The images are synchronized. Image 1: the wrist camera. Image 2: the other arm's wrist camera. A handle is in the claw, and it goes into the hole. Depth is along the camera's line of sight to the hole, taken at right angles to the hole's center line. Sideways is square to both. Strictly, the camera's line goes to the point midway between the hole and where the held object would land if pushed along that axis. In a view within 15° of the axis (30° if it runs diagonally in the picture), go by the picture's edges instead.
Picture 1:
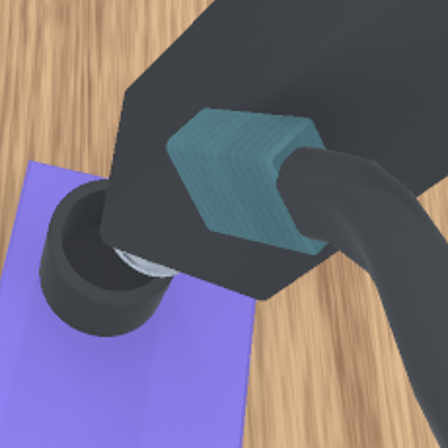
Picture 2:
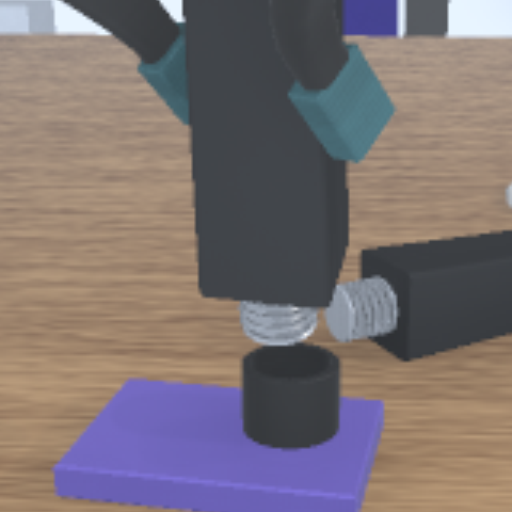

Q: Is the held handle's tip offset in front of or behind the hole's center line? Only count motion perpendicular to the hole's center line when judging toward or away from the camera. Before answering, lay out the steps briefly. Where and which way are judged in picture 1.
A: Picture 1: tip at x=151, y=227, hole at x=115, y=238
Picture 2: tip at x=279, y=323, hole at x=290, y=361
Let g be the gap along the axis, d the offset away from picture 1's camera, and s the offset to the right in picture 1
s ≈ 4.3 mm
In picture 1 it looks 3.5 mm out along the axis: 0.42 g + 0.91 d - 0.03 s = 3.5
In picture 2 it looks 7.6 mm out along the axis: 0.91 g - 0.16 d - 0.38 s = 7.6
Solving: g = 10.0 mm, d = -0.6 mm
Answer: in front
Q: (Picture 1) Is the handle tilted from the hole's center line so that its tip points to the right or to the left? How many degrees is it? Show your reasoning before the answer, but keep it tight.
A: Tip at x=151, y=227
50 mm back along its center line: x=346, y=62
If it were straight, that would be at x=233, y=40
The difference has a component of 116.1 px to the right
At about 9.41 px/mm, that's 116.1 / 9.41 = 12.3 mm
Its tail end leans asin(12.3 / 50) = 14° that way, so its tip points to the left
Answer: 14° left
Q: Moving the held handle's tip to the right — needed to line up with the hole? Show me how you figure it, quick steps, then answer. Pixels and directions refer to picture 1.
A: Tip at x=151, y=227, hole at x=115, y=238
Gap along the axis ≈ 10.1 mm
Pushed straight in, it lands at x=139, y=253
Its miss has a component of 28.3 px to the right
Scale that way ≈ 6.55 px/mm
Offset = 28.3 / 6.55 = 4.3 mm
Answer: no
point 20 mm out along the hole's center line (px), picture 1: x=136, y=182
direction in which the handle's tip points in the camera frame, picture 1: [-0.33, 0.51, 0.80]
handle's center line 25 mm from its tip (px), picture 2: x=274, y=218
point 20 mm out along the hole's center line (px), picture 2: x=290, y=271
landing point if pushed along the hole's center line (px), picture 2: x=279, y=368
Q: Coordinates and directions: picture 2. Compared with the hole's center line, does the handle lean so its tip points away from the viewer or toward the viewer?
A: away
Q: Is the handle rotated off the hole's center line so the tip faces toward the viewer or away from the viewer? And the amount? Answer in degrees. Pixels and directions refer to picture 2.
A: 15° away
